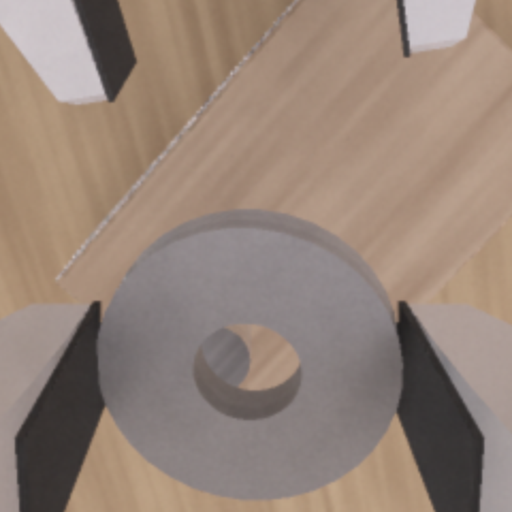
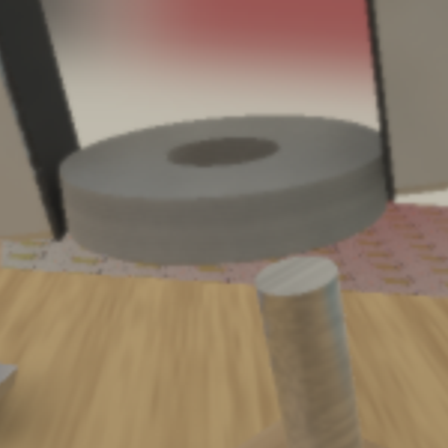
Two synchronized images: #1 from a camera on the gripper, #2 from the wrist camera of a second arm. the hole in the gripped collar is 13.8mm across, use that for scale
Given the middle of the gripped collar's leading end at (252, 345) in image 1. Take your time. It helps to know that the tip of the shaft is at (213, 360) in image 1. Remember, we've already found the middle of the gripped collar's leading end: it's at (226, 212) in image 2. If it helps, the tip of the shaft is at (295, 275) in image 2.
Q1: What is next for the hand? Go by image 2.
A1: Tilt the gripped collar's tail end 6° left and 5° towards the camera, pivoting on its leading end. Move the gripped collar 7.2 mm right and 6.3 mm away from the camera. Then push it straight on.
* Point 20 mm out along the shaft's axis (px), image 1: (207, 420)
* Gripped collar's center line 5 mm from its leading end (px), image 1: (248, 363)
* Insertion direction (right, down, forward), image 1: [0.00, -0.24, 0.97]
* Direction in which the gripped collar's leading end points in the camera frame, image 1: [0.09, -0.35, 0.93]
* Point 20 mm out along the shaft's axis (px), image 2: (271, 129)
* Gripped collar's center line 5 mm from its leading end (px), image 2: (223, 171)
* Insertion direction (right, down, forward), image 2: [0.19, 0.82, 0.54]
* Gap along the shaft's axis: 13.1 mm
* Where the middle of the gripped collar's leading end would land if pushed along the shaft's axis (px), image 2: (245, 306)
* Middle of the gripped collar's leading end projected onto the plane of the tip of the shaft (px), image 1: (252, 313)

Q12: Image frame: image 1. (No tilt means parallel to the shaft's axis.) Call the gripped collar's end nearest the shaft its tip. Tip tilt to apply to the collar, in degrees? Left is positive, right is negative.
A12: +5°

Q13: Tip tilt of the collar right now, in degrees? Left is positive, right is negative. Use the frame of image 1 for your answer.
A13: -5°
